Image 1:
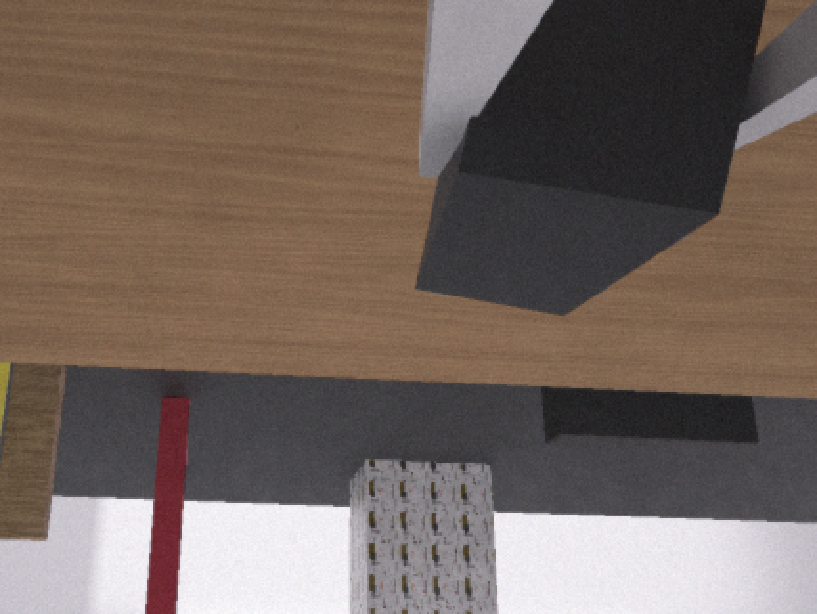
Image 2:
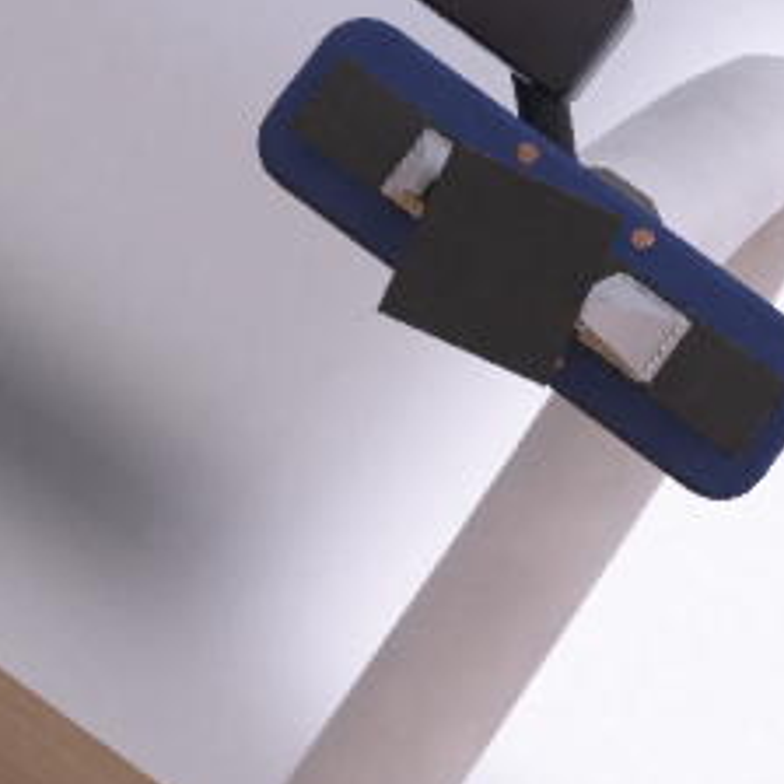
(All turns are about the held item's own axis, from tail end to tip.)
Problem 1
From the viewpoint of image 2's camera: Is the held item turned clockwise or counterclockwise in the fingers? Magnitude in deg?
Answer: Counterclockwise, 12 degrees
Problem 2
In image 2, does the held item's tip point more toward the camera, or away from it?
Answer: Toward
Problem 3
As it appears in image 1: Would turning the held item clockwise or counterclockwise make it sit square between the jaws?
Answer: Counterclockwise
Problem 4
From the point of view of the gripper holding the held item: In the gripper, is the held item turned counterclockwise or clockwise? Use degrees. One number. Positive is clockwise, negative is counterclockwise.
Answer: 12
